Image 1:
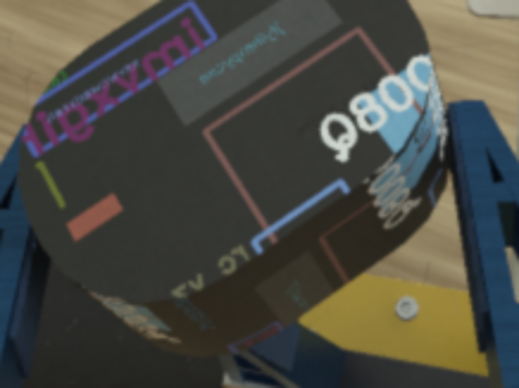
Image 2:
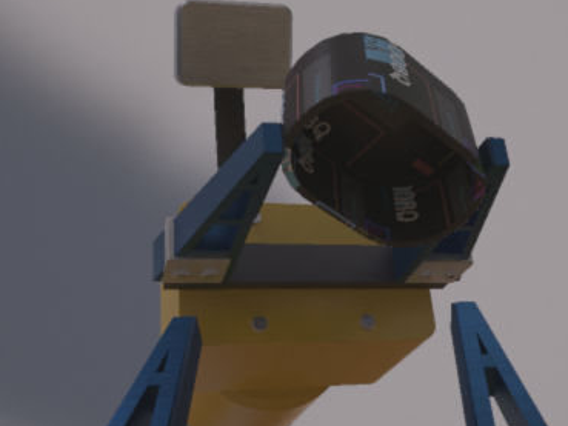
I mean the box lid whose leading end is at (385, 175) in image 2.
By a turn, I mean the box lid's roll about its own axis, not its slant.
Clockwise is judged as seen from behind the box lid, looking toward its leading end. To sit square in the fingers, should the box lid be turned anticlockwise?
no
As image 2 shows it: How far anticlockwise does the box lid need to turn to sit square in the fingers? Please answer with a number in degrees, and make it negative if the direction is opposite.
30
